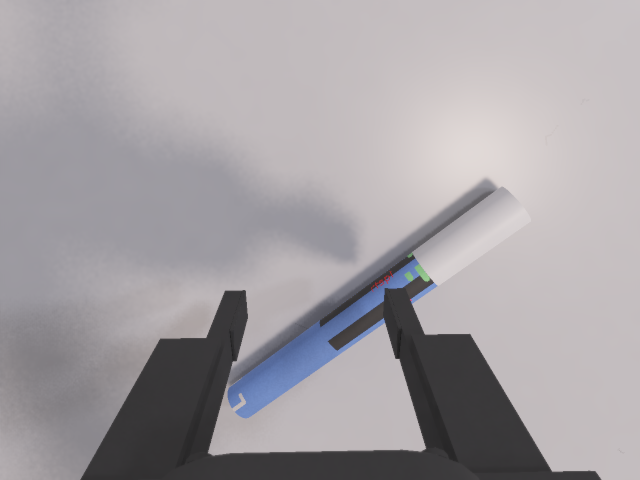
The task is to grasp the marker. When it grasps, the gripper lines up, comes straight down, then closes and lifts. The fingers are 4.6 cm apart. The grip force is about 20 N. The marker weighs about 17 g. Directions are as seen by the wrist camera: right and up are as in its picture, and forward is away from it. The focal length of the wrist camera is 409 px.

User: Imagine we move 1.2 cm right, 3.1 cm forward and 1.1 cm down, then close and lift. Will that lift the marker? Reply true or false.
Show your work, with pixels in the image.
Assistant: Open fingertips: [290, 318] and [402, 316]
Their height above the table: 0.6 cm
Way in: clear.
The fingers overlap it by 1.0 cm from their tips.
Width at the pads: 3.6 cm
Once gripped, the pads press on it head-on.
Weight: about 17 g
Center of mass: [365, 311], 0.6 cm horizontally from the middle of where it's gripped
The pads can hold that.
Answer: true
